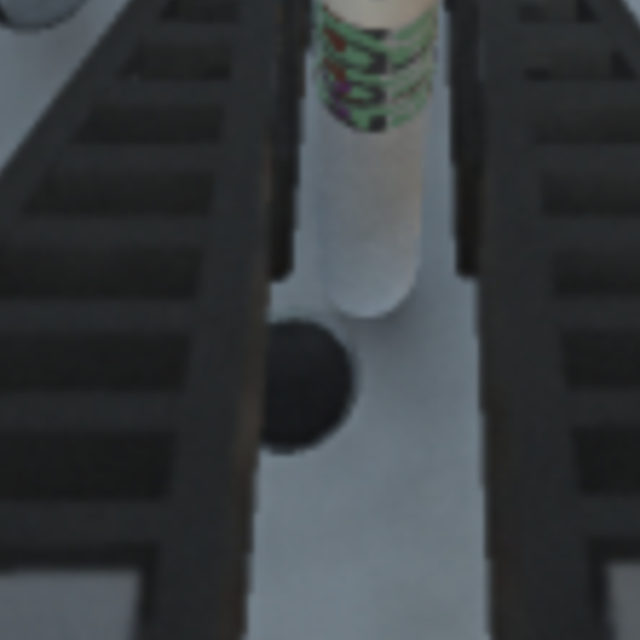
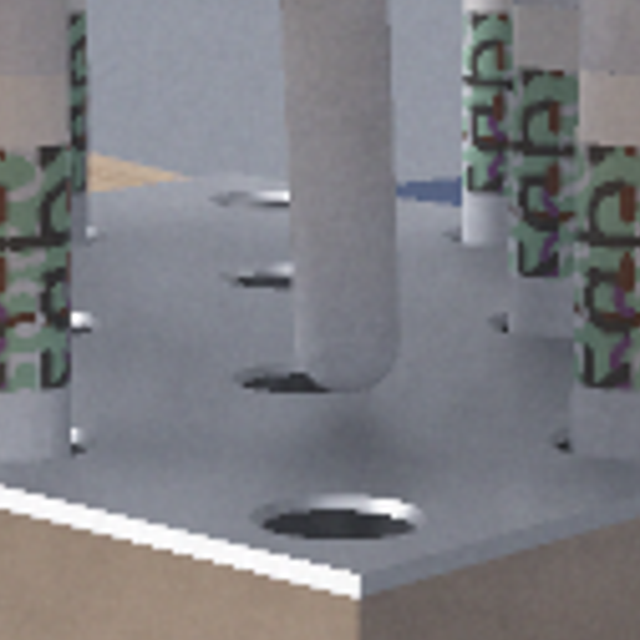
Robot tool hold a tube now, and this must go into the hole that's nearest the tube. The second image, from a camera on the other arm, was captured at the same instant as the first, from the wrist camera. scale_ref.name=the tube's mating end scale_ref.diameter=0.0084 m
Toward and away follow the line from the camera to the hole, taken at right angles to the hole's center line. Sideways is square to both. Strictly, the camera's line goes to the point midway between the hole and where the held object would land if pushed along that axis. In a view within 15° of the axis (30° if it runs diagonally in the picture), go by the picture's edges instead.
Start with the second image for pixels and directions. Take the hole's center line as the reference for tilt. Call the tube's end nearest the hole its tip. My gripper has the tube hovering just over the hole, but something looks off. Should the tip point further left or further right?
Further left.
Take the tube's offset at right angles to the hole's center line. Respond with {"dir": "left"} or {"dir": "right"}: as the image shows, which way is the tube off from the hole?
{"dir": "right"}
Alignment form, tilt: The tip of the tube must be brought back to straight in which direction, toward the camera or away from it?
The tip must be brought back 4° toward the camera.
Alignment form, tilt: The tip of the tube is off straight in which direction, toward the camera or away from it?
The tip is off straight by 4° away from the camera.
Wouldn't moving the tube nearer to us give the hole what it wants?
No
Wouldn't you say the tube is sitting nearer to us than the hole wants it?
Yes
